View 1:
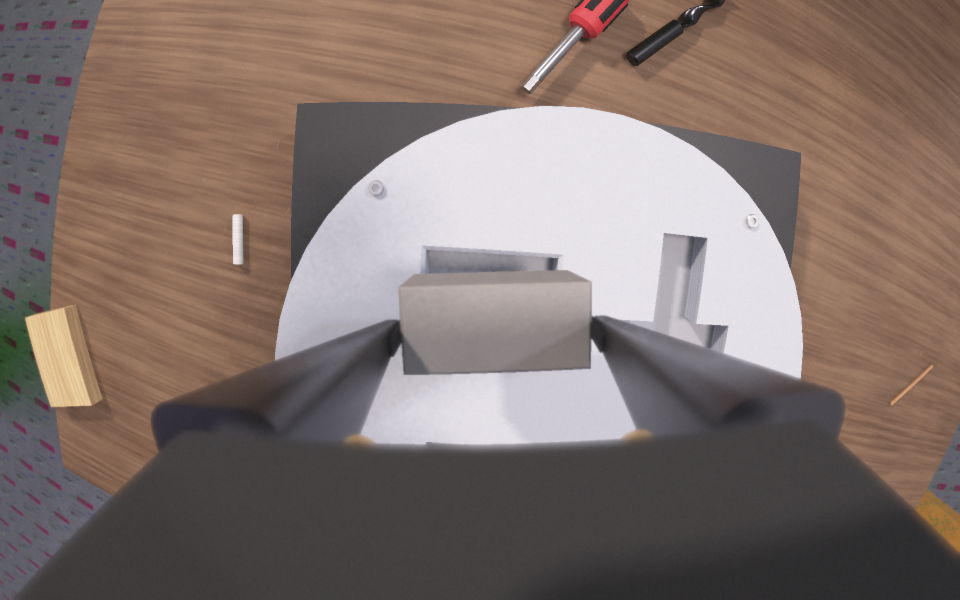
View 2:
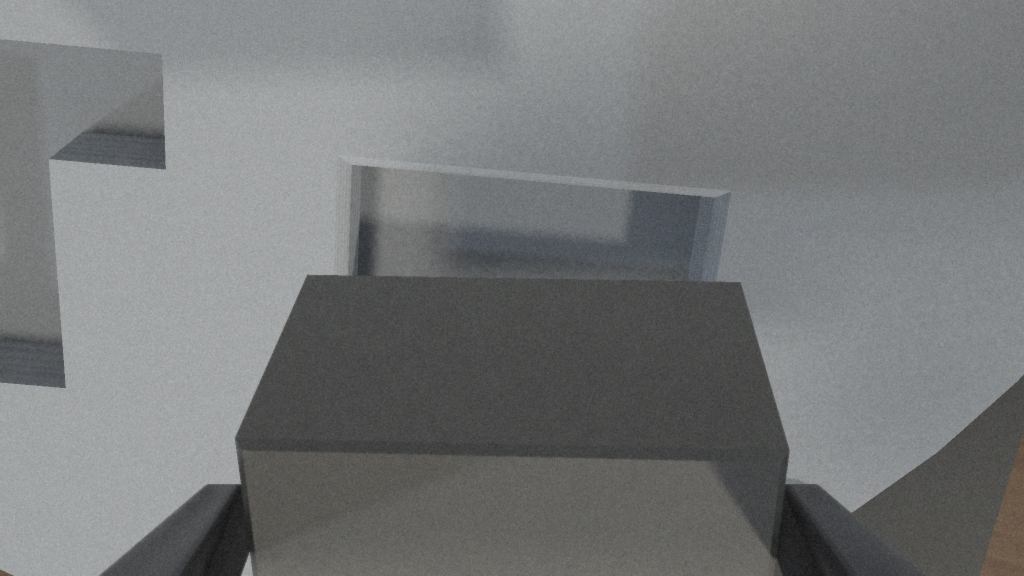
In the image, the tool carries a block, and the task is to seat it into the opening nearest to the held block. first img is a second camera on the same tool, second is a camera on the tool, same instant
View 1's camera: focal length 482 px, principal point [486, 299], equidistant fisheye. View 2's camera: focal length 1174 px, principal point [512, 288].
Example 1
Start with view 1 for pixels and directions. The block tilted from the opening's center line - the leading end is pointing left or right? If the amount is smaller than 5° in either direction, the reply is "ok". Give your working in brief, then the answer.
Leading end at [492, 307]
30 mm back along its center line: [495, 323]
If it were straight, that would be at [493, 328]
The difference has a component of 2.1 px right
At about 3.18 px/mm, that's 2.1 / 3.18 = 0.7 mm
Its tail end leans asin(0.7 / 30) = 1° that way, so its leading end points left
So: ok

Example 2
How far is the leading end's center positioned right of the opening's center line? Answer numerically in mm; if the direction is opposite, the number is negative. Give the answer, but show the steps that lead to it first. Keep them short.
Leading end at [492, 307], opening at [490, 286]
Gap along the axis ≈ 36.4 mm
Pushed straight in, it lands at [490, 289]
Its miss has a component of 0.5 px right
Scale that way ≈ 2.23 px/mm
Offset = 0.5 / 2.23 = 0.2 mm
So: 0.2

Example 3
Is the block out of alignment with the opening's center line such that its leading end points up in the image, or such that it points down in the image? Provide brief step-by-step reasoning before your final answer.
Leading end at [492, 307]
30 mm back along its center line: [495, 323]
If it were straight, that would be at [493, 328]
The difference has a component of 5.1 px up in the image
At about 3.07 px/mm, that's 5.1 / 3.07 = 1.7 mm
Its tail end leans asin(1.7 / 30) = 3° that way, so its leading end points down in the image
So: down

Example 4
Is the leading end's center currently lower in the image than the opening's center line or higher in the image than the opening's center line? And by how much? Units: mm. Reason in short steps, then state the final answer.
Leading end at [492, 307], opening at [490, 286]
Gap along the axis ≈ 36.4 mm
Pushed straight in, it lands at [490, 289]
Its miss has a component of 2.7 px down in the image
Scale that way ≈ 2.19 px/mm
Offset = 2.7 / 2.19 = 1.2 mm
So: lower, 1.2 mm

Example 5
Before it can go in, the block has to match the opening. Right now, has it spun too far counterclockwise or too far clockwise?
counterclockwise

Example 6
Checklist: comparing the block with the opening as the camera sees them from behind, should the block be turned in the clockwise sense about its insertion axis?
Yes
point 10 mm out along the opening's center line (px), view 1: [490, 290]
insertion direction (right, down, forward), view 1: [0.00, -0.21, 0.98]
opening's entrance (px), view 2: [525, 268]
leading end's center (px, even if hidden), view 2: [522, 362]
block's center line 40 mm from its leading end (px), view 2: [509, 552]
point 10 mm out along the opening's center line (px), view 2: [525, 292]
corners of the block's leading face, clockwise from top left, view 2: [315, 277], [732, 284], [717, 442], [329, 433]
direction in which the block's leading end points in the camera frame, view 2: [0.04, -0.45, 0.89]
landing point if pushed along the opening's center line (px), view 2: [524, 261]
